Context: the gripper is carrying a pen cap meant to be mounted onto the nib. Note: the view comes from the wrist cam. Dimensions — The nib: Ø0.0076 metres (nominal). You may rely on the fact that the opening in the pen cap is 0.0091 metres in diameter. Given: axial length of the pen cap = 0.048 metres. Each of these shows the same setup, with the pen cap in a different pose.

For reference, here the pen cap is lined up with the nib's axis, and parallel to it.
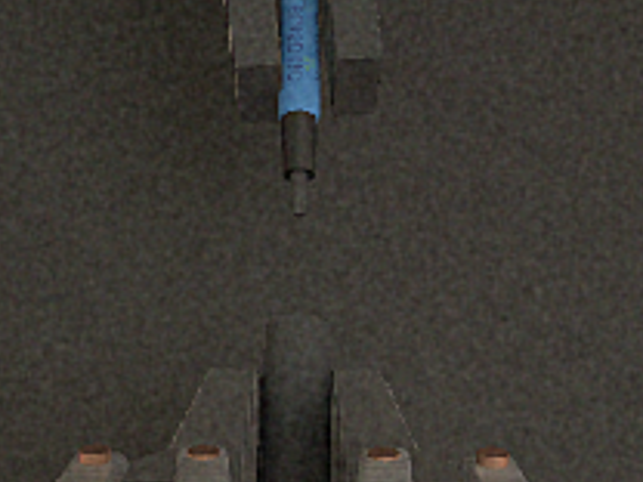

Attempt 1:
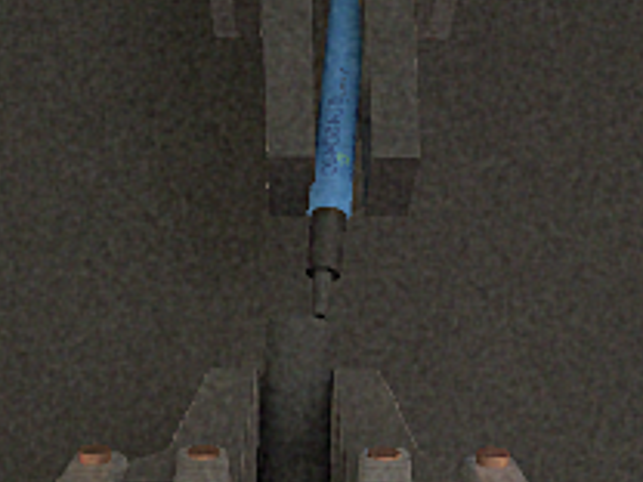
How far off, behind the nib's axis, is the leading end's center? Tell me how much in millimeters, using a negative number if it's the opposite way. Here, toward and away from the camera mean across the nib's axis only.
+0.2
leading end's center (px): [298, 325]
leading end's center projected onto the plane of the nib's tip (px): [299, 314]

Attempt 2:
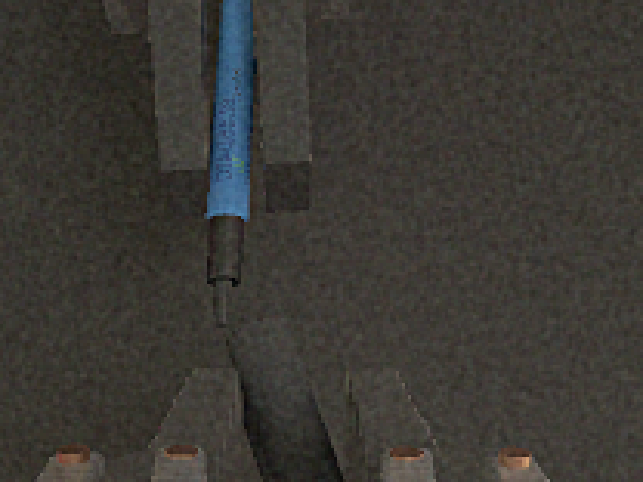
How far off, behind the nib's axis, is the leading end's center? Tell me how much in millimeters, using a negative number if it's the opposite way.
-4.8
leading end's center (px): [255, 330]
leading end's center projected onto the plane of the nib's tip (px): [256, 319]

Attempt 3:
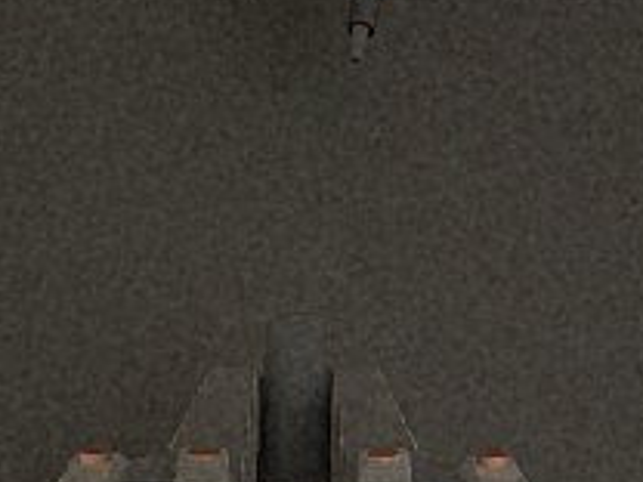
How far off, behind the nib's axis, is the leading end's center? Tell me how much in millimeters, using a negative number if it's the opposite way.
-3.4
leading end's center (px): [297, 326]
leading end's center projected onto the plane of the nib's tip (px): [355, 51]

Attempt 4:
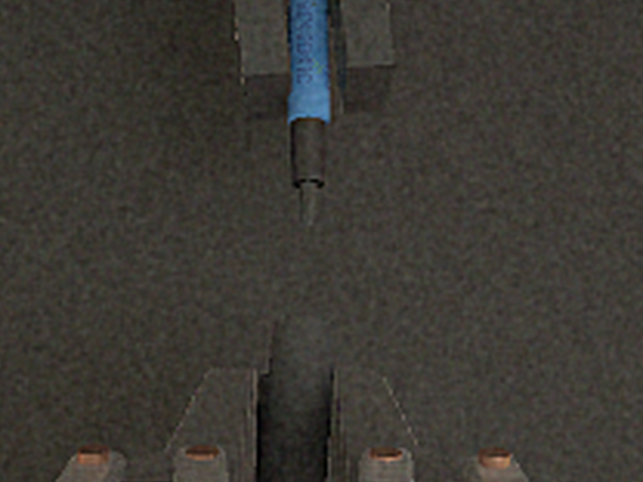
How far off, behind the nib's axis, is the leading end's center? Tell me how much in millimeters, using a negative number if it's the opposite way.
-1.3
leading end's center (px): [305, 326]
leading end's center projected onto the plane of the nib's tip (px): [305, 224]

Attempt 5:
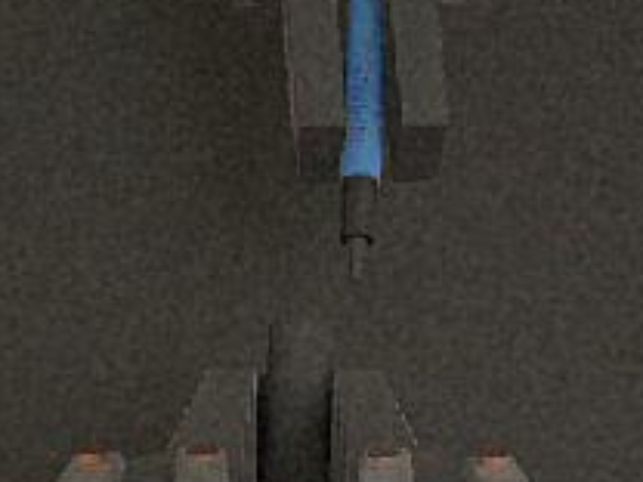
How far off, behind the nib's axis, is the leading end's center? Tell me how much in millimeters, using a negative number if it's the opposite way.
-0.5
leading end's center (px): [302, 325]
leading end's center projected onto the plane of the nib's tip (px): [305, 277]

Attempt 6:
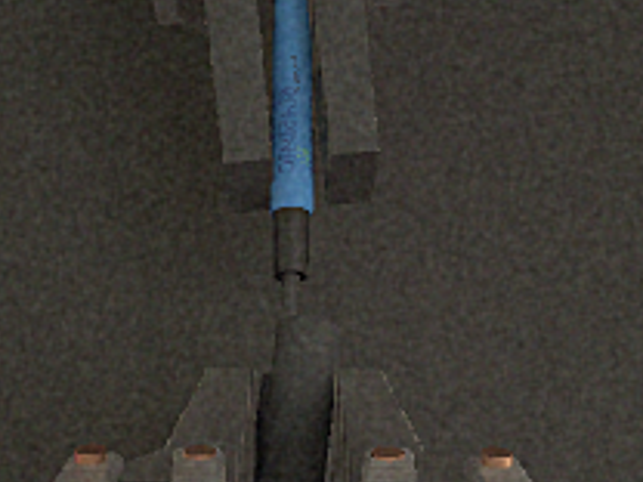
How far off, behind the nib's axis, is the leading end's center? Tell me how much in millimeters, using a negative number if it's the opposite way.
+1.0
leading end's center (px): [309, 326]
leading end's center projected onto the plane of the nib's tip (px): [309, 321]

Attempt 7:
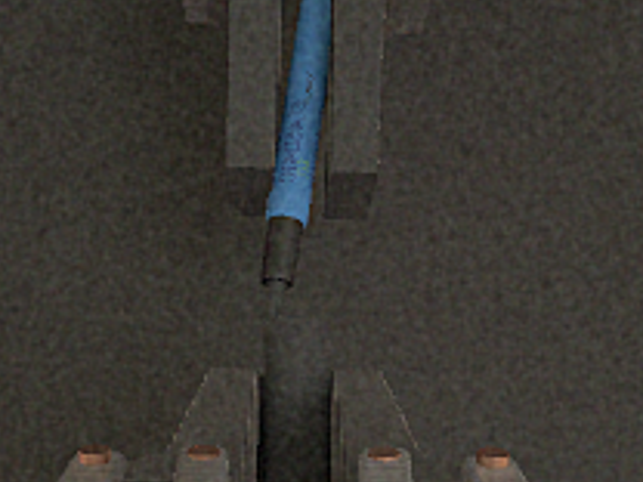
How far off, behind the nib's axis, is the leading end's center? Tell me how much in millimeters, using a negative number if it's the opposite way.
-5.6
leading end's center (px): [297, 325]
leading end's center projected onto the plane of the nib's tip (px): [298, 320]
